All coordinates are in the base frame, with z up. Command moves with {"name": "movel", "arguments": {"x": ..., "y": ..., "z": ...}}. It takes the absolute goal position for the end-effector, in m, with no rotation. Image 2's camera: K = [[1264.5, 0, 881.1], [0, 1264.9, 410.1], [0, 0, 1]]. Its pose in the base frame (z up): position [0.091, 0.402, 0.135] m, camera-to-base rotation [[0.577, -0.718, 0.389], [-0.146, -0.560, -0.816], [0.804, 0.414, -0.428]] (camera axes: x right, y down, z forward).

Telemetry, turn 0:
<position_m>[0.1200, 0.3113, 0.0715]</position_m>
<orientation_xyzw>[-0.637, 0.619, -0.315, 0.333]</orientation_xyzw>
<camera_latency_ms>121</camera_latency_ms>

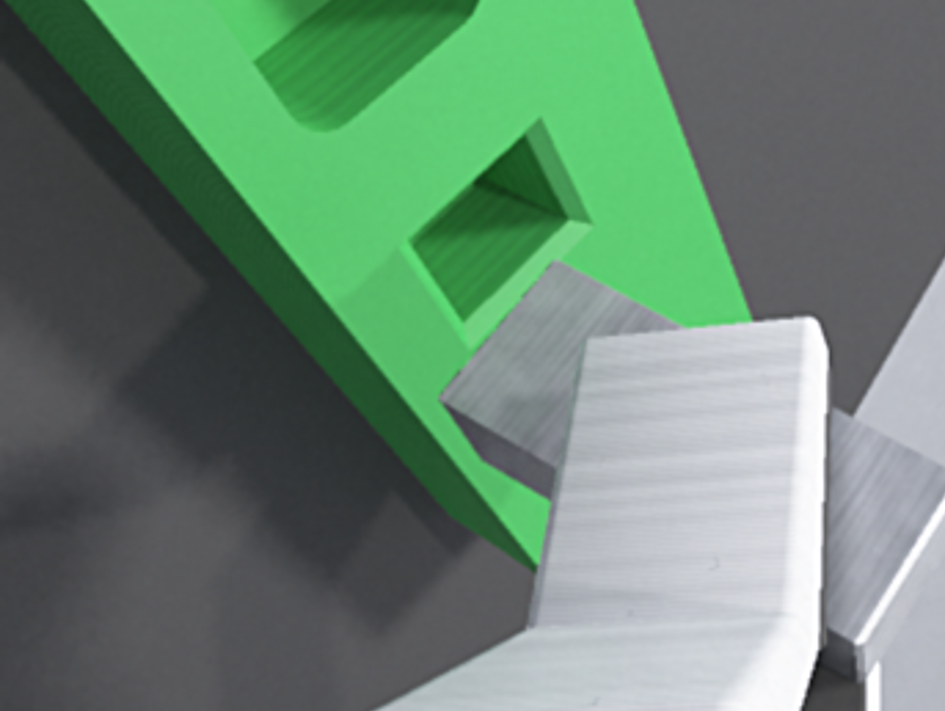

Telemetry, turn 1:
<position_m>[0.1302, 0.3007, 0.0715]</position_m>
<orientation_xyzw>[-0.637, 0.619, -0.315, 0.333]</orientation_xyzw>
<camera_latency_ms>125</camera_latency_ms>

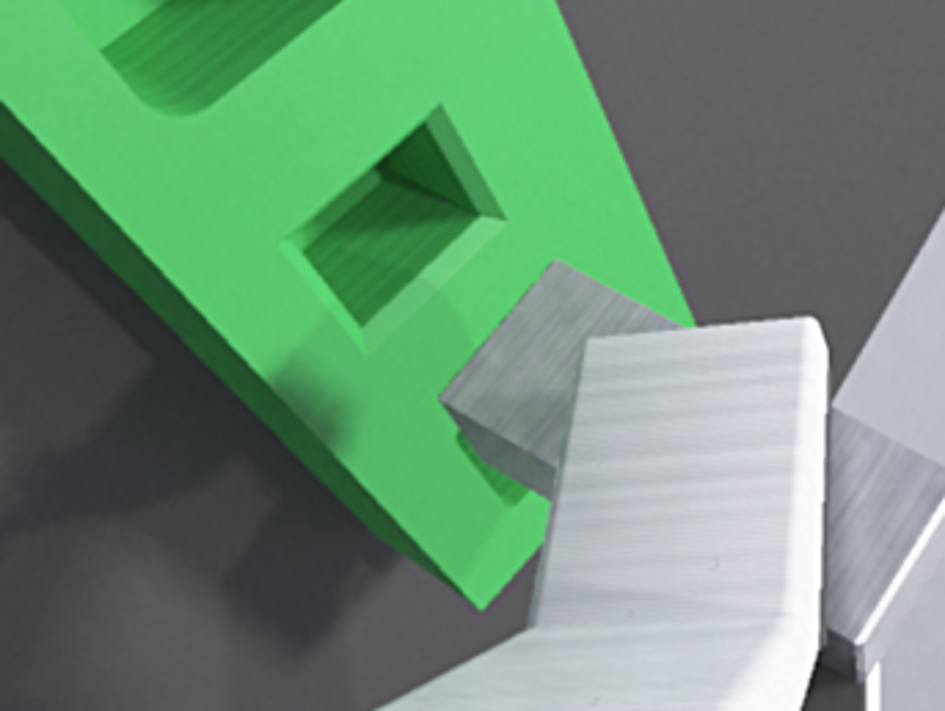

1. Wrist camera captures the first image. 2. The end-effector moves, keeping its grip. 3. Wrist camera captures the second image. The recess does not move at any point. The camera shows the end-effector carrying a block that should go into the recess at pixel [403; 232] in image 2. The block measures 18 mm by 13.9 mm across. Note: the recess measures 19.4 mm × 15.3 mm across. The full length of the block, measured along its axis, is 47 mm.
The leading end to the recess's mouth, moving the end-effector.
{"name": "movel", "arguments": {"x": 0.1363, "y": 0.3011, "z": 0.0475}}
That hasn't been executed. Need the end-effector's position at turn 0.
[0.1200, 0.3113, 0.0715]
